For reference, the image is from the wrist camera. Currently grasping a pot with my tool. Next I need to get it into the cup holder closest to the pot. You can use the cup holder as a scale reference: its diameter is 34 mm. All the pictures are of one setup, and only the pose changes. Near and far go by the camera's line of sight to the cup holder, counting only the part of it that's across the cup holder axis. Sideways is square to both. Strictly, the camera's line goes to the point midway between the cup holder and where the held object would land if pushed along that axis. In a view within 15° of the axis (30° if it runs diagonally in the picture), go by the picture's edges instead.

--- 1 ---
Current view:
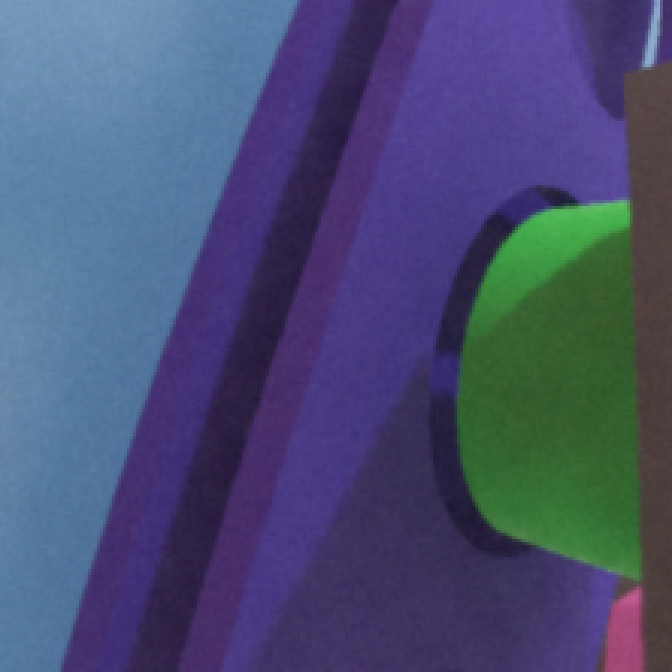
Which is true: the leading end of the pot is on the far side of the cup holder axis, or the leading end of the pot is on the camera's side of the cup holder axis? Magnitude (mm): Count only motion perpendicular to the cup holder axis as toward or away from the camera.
0.0 mm
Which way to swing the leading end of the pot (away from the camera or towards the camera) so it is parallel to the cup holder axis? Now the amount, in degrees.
0.0°
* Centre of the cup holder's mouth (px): (539,373)
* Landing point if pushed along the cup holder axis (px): (539,373)

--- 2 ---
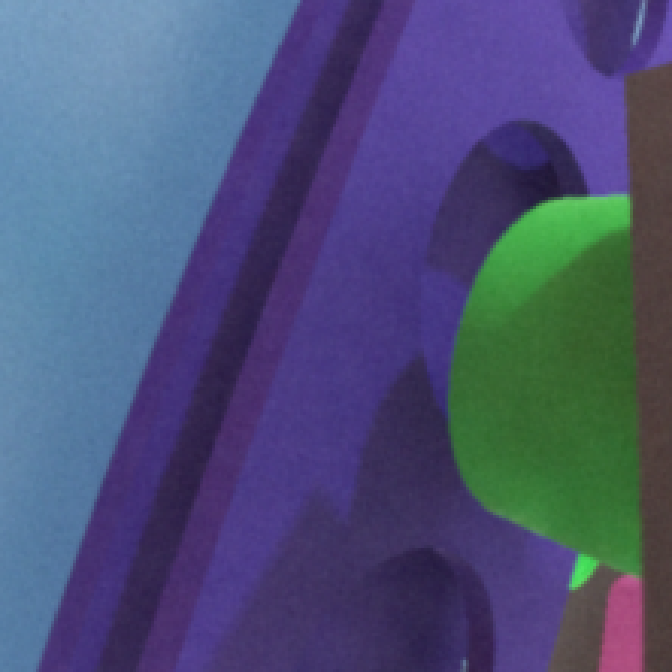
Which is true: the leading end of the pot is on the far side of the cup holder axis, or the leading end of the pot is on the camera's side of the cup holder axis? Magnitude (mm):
6.9 mm to the camera's side
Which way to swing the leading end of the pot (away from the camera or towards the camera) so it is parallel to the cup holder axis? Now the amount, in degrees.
3.1° towards
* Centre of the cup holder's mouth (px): (522,286)
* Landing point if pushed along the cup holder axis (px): (476,349)

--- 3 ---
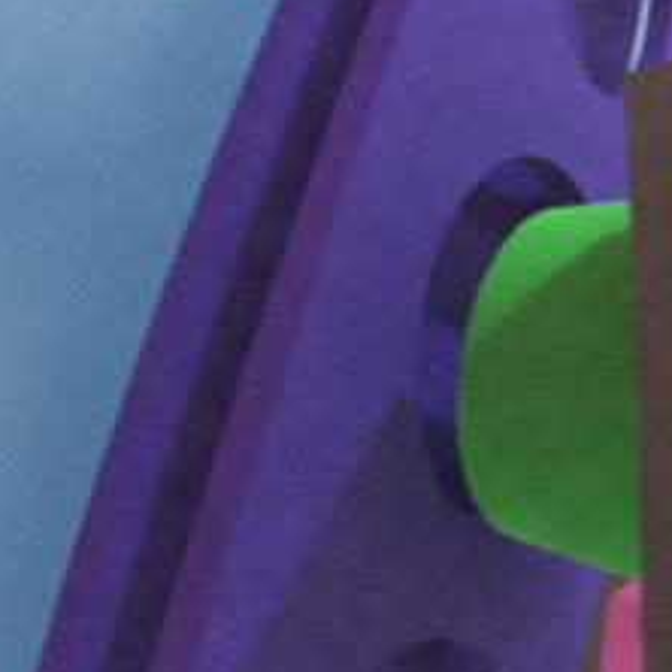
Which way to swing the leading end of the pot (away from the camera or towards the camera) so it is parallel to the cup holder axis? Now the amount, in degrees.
0.0°
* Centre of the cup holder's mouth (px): (526,341)
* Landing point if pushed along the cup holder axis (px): (524,371)

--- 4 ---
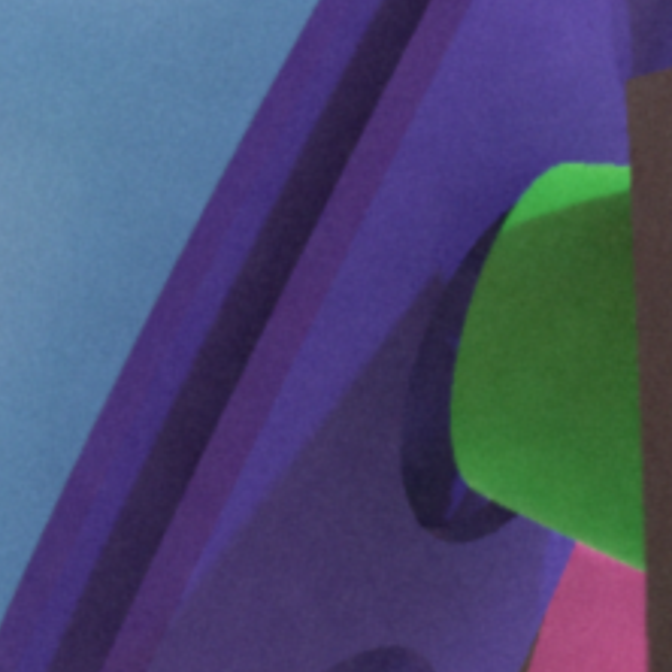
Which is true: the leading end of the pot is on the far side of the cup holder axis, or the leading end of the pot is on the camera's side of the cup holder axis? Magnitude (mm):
3.2 mm to the camera's side
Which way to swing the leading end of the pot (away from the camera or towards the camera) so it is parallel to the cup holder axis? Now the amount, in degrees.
6.2° away
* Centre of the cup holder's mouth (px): (522,370)
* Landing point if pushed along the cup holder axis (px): (520,325)

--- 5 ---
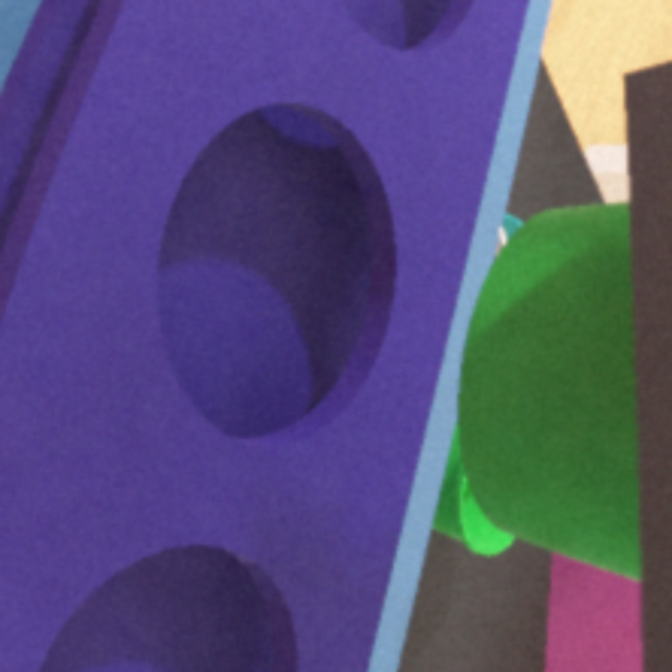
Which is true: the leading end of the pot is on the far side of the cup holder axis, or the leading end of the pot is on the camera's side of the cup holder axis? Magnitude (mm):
7.1 mm to the far side
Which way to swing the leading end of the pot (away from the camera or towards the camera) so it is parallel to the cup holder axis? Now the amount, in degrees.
0.0°
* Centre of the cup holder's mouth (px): (291,276)
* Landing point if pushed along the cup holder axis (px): (330,340)

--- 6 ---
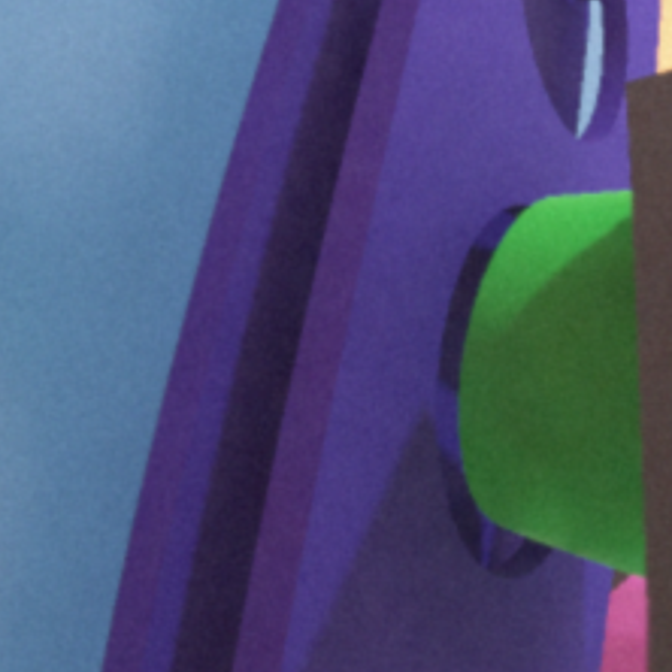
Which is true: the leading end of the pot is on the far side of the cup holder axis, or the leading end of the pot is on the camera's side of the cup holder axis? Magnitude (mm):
1.3 mm to the camera's side
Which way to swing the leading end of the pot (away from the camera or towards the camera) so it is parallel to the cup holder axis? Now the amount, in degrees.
1.7° towards
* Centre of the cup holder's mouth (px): (528,392)
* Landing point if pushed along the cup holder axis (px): (523,363)

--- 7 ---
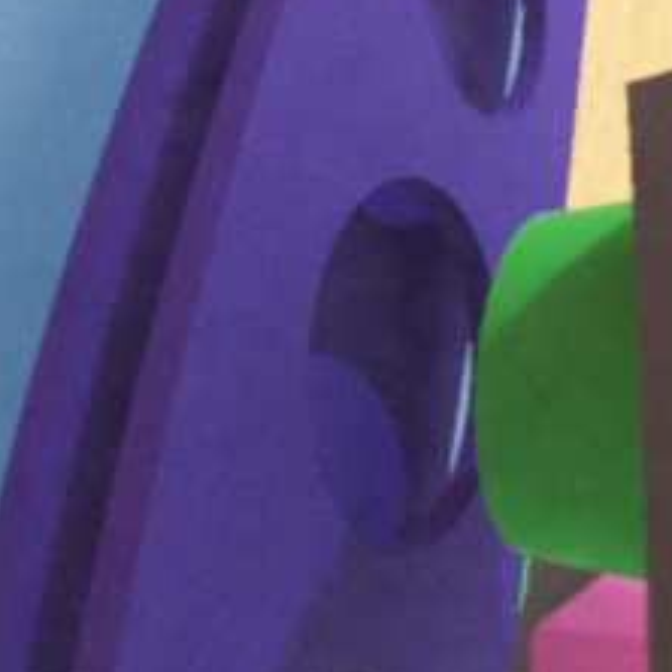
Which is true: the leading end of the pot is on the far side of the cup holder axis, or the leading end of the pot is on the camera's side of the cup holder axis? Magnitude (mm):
2.4 mm to the far side
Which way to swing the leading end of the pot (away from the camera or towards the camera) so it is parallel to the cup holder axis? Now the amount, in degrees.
1.6° away
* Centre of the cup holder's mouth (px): (420,366)
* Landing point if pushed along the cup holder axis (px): (432,380)

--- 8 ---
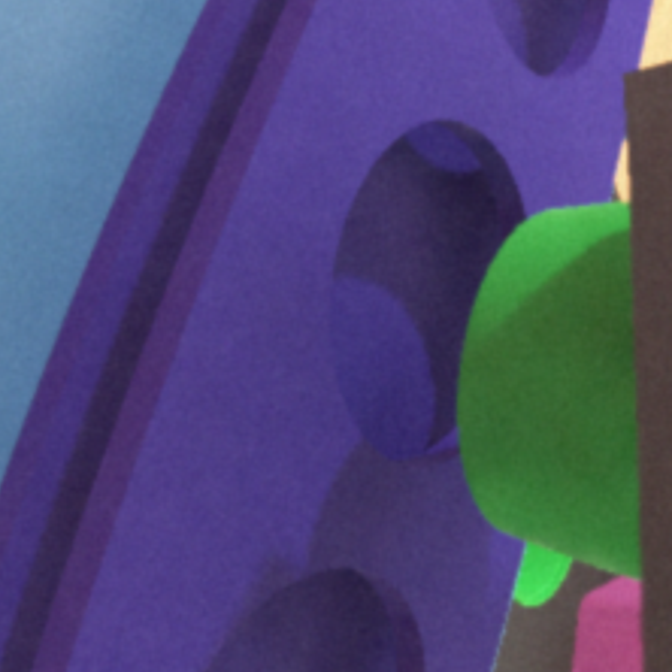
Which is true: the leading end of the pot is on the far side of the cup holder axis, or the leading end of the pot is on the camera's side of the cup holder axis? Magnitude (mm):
0.6 mm to the camera's side
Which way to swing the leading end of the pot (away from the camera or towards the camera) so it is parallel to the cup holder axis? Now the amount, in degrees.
0.0°
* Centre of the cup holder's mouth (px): (445,295)
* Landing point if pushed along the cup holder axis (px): (434,358)
